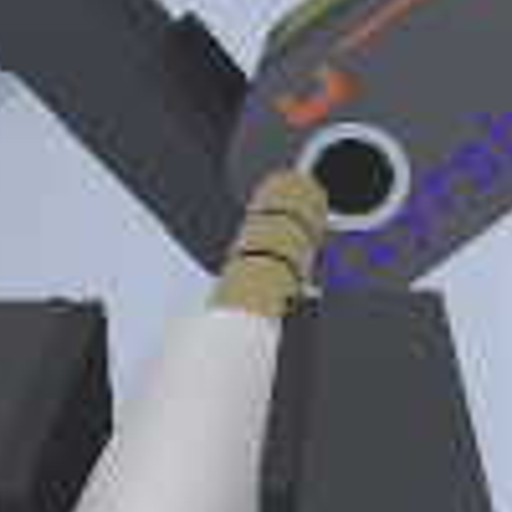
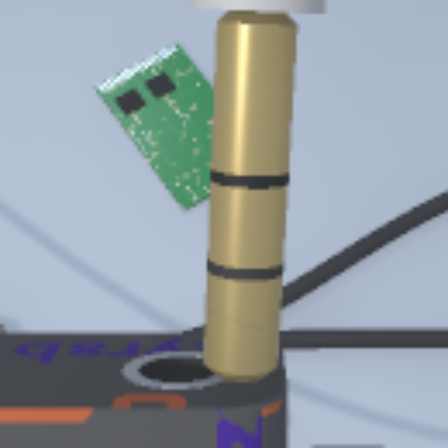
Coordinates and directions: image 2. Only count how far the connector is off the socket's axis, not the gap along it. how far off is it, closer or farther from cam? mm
closer, 1.7 mm
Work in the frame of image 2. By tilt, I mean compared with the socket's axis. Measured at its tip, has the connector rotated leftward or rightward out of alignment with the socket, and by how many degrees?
Leftward, 3°
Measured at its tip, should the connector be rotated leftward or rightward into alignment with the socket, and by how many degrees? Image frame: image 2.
Rightward, 3°
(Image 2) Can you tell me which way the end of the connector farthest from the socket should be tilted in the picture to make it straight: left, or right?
Left
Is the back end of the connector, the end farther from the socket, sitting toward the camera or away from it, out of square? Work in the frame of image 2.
Toward the camera
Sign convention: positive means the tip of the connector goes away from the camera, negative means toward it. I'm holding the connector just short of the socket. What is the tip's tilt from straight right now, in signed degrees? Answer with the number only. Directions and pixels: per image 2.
2
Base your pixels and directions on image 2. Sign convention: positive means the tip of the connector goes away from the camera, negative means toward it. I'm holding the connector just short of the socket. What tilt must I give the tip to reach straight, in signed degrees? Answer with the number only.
-2
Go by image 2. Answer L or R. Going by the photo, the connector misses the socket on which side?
R
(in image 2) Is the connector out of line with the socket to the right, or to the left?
right
